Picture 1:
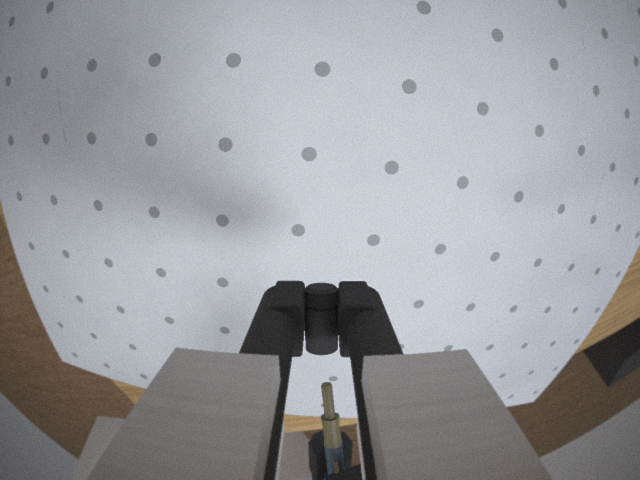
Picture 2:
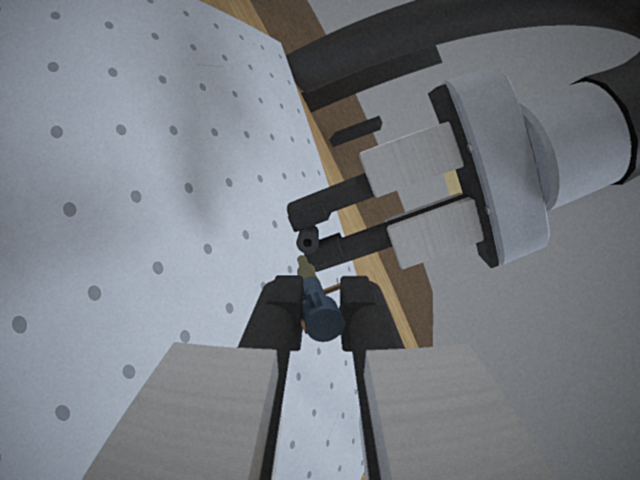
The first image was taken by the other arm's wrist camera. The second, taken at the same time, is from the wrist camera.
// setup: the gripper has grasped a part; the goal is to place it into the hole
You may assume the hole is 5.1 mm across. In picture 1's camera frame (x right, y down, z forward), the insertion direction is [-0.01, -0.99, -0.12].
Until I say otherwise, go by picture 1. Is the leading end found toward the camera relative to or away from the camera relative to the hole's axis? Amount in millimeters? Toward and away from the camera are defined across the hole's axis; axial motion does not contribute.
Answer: Away, 2.8 mm

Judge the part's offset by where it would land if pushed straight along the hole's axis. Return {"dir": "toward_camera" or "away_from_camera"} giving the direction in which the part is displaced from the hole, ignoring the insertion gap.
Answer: {"dir": "away_from_camera"}

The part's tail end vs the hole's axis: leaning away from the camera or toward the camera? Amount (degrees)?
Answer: Toward, 9°

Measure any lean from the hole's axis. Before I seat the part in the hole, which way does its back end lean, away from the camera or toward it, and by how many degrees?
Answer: Toward the camera, by 9 degrees.

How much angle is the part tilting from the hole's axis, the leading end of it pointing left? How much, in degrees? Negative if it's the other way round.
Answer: 5

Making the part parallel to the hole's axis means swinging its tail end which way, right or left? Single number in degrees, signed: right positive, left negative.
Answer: -5

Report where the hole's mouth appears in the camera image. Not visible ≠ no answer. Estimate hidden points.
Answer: [321, 347]

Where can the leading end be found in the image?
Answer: [326, 383]

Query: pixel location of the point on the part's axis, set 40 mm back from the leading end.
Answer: [335, 460]

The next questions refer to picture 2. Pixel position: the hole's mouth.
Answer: [307, 243]

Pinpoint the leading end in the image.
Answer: [301, 258]

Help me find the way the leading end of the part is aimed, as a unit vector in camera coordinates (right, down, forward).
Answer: [-0.18, -0.29, 0.94]

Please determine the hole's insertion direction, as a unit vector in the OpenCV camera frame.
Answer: [0.01, -0.27, 0.96]

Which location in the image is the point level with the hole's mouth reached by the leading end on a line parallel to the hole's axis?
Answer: [303, 247]

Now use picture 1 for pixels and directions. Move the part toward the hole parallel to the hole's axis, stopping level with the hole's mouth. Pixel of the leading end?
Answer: [326, 344]
